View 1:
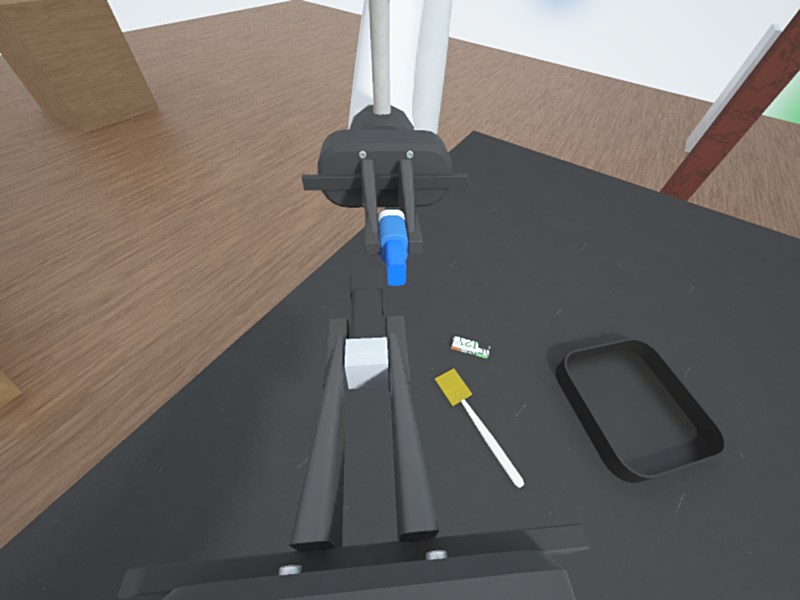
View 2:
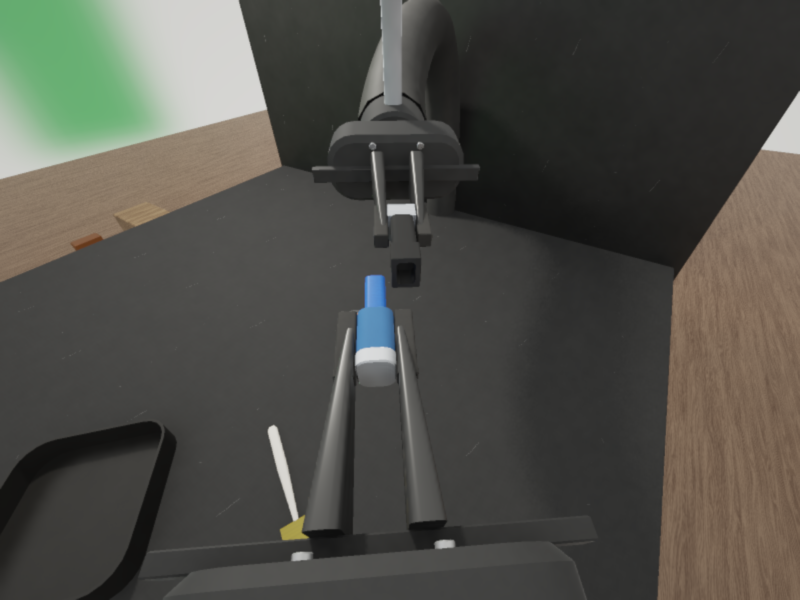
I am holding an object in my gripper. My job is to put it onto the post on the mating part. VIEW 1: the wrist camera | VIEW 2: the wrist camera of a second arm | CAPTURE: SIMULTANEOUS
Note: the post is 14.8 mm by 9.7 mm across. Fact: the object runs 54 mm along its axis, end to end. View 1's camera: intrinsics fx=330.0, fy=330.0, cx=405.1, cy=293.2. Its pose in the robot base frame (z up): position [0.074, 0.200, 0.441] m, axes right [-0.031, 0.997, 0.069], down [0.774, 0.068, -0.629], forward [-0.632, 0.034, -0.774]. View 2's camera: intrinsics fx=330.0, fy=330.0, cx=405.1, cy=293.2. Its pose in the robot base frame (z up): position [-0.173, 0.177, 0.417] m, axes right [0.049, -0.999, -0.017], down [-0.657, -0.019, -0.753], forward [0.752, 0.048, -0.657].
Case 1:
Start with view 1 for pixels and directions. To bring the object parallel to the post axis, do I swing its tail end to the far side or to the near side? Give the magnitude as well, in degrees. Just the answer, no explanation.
2 degrees to the near side
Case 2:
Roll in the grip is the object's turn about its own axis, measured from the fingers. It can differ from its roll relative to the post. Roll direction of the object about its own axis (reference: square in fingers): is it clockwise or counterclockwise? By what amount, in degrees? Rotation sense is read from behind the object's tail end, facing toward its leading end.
0 degrees
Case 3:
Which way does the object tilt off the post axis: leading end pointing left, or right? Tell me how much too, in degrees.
0 degrees
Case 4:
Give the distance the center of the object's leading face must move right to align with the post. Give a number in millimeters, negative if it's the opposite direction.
15.9
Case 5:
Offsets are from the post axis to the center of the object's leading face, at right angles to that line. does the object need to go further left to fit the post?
no
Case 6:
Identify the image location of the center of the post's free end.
(396, 275)
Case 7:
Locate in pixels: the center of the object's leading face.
(367, 283)
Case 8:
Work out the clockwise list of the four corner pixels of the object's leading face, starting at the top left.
(350, 269), (381, 268), (382, 296), (353, 297)
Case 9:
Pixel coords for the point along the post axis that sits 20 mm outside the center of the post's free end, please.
(399, 301)
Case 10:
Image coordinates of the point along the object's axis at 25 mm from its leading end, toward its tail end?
(367, 321)
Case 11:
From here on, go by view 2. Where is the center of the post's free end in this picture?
(375, 285)
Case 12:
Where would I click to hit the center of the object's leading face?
(406, 273)
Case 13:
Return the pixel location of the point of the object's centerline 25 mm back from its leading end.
(403, 244)
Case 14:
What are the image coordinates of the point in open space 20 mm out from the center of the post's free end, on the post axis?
(375, 259)
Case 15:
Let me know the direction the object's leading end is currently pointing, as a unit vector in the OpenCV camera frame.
[0.06, 0.71, -0.70]
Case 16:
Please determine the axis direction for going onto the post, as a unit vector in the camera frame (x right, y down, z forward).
[0.07, 0.74, -0.67]
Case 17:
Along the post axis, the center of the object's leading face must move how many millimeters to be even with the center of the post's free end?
6.9 mm
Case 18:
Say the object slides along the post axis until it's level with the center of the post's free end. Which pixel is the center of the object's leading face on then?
(407, 283)
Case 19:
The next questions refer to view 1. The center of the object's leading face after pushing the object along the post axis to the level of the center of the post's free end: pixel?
(366, 274)
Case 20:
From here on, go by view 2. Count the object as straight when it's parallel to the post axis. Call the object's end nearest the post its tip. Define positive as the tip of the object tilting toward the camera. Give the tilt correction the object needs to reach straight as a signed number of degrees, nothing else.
-2
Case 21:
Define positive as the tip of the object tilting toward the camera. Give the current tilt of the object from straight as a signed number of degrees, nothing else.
2
